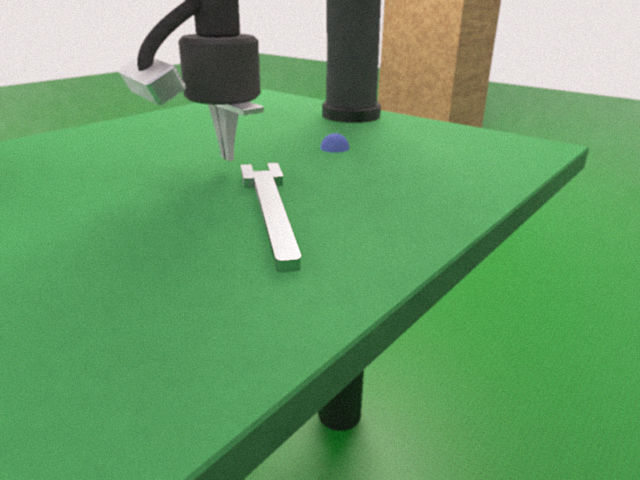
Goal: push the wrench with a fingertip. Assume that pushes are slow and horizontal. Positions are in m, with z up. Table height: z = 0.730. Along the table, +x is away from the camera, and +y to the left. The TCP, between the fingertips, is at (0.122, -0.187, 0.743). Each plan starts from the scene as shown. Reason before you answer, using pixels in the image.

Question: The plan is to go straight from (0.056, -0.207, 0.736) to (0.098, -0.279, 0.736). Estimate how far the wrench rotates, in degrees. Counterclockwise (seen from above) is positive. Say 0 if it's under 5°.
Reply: Center of mass: (270, 203)
Path: (237, 187) to (312, 173)
Looking along the push, its line passes 0.049 m left of the center of mass.
Pushing on the left turns it clockwise.
Answer: -33

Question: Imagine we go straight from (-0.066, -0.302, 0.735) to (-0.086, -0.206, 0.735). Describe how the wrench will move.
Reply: Center of mass: (270, 203)
Path: (339, 248) to (207, 259)
Looking along the push, its line passes 0.096 m left of the center of mass.
Pushing on the left turns it clockwise.
Answer: It slides, and turns clockwise by about 30° (seen from above).

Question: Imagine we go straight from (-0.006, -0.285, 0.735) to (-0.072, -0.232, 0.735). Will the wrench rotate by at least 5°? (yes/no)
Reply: Center of mass: (270, 203)
Path: (318, 215) to (246, 251)
Looking along the push, its line passes 0.050 m left of the center of mass.
Pushing on the left turns it clockwise.
Answer: yes

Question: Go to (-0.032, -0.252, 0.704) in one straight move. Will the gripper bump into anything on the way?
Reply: Path of the gripper's tip: (227, 159) to (277, 260)
Height above the table: 0.013 m to -0.026 m
After 0.034 m, a finger hits the wrench at (242, 173).
Answer: Yes.

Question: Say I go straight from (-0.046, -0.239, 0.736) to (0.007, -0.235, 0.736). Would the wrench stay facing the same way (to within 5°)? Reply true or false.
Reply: Center of mass: (270, 203)
Path: (258, 234) to (261, 207)
Looking along the push, its line passes 0.008 m left of the center of mass.
The fingertip meets that side 82° from head-on, so it slides along it, and the force ends up near the center of mass.
Answer: true

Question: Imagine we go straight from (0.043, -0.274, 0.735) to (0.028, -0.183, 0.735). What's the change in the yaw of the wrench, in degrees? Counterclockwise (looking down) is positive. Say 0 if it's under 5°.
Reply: Center of mass: (270, 203)
Path: (306, 194) to (206, 199)
Looking along the push, its line passes 0.017 m right of the center of mass.
Pushing on the right turns it counterclockwise.
Answer: 33
